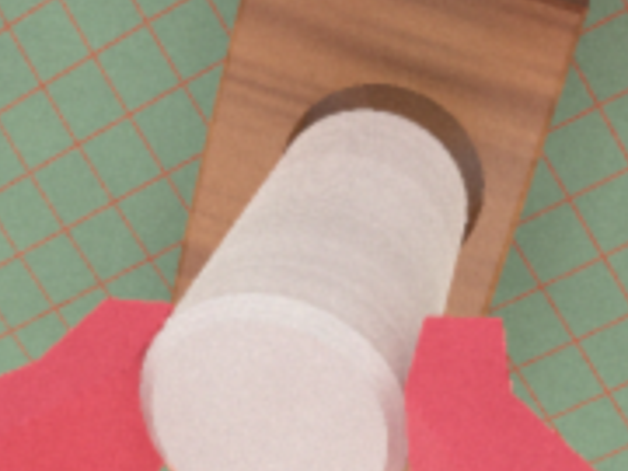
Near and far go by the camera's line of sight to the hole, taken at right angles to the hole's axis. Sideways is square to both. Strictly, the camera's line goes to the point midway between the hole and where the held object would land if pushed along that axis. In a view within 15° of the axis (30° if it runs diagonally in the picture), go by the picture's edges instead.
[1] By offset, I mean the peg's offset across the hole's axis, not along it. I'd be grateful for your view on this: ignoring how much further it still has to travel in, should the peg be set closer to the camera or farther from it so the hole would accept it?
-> farther
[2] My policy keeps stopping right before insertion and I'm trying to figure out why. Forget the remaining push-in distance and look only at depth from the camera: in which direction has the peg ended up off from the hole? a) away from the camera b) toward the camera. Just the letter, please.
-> b
